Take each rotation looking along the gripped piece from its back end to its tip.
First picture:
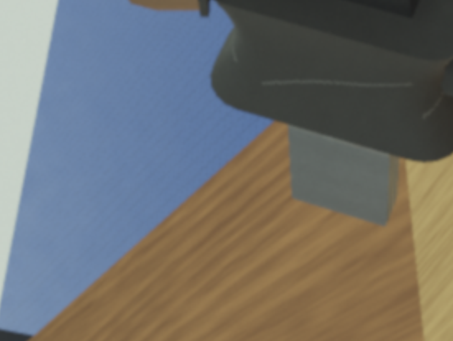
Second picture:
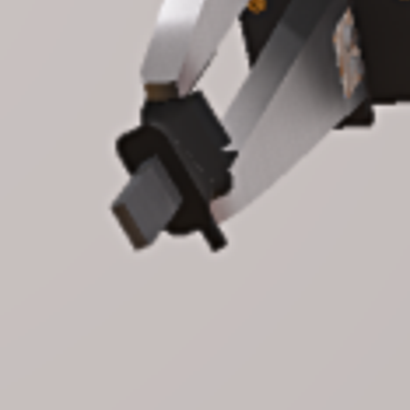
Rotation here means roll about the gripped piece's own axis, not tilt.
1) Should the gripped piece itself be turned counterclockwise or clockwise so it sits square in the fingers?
Counterclockwise
